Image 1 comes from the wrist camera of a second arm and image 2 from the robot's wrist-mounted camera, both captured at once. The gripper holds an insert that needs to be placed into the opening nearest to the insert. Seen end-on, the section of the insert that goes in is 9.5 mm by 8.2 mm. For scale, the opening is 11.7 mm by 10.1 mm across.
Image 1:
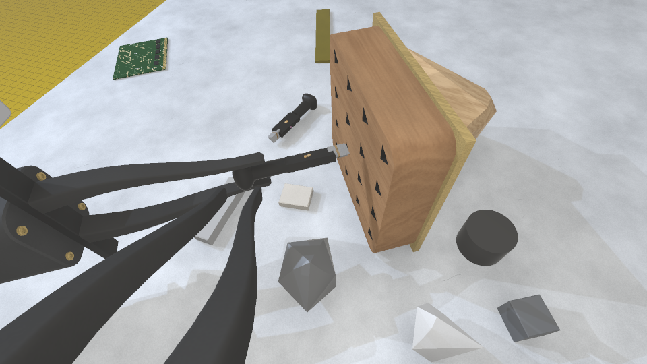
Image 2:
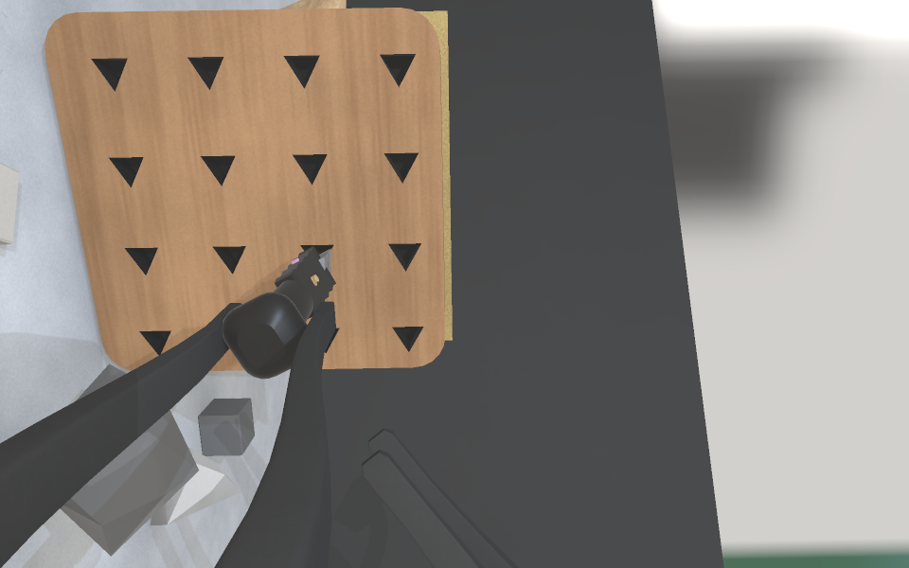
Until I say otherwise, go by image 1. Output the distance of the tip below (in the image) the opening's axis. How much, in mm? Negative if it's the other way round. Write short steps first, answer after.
Tip at (347, 150), opening at (361, 151)
Gap along the axis ≈ 9.7 mm
Pushed straight in, it lands at (361, 147)
Its miss has a component of 3.8 px up in the image
Scale that way ≈ 1.52 px/mm
Offset = 3.8 / 1.52 = 2.5 mm
Answer: -2.5
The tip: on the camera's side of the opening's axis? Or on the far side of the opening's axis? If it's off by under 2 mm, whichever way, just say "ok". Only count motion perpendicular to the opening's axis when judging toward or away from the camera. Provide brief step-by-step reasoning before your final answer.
Image 1: tip at (347, 150), opening at (361, 151)
Image 2: tip at (323, 261), opening at (317, 254)
Let g be the gap along the axis, d the offset away from image 1's camera, and s the offset downward in image 1
s ≈ -2.5 mm
In image 1 it looks 8.7 mm out along the axis: 0.97 g + 0.25 d = 8.7
In image 2 it looks 2.8 mm across the axis (right is positive): -1.0 d + 0.03 s = 2.8
Solving: g = 9.7 mm, d = -2.9 mm
Answer: Camera's side
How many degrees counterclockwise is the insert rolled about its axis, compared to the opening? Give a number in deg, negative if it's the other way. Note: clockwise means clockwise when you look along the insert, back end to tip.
+27
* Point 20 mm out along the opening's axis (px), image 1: (332, 158)
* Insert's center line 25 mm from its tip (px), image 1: (310, 159)
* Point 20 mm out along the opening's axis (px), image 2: (305, 269)
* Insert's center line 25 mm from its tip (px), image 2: (307, 282)
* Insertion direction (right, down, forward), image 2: [-0.01, -0.30, 0.95]
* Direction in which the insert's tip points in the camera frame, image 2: [-0.01, -0.30, 0.95]
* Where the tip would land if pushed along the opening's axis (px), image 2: (328, 254)
